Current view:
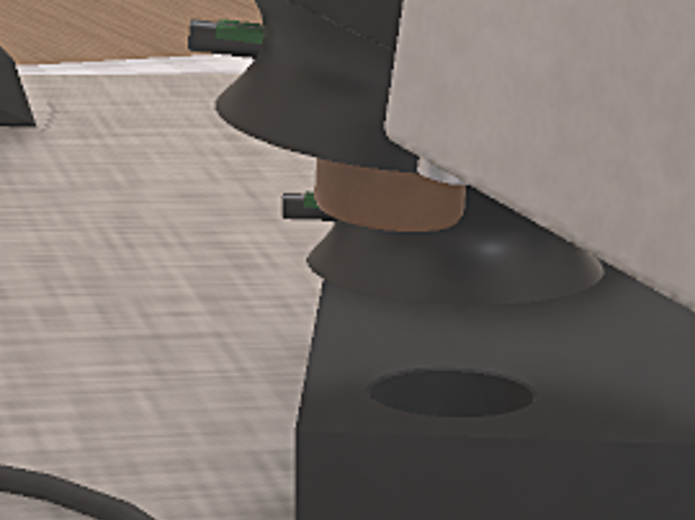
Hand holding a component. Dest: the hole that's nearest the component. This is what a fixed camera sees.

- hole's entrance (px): [452, 391]
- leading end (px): [388, 209]
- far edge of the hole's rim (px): [451, 368]
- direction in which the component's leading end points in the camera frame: [-0.14, 0.89, 0.42]
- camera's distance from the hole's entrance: 27.9 cm
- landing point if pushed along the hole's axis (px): [386, 399]
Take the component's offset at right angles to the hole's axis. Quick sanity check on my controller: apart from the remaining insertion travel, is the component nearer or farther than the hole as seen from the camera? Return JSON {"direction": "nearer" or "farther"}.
{"direction": "nearer"}
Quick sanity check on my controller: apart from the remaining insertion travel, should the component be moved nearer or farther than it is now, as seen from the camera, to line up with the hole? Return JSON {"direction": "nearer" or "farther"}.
{"direction": "farther"}
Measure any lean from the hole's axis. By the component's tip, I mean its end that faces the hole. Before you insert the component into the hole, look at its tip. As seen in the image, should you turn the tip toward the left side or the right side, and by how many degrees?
The right side, 4 degrees
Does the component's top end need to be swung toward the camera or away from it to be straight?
The top end needs to be swung away from the camera.
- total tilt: 5°
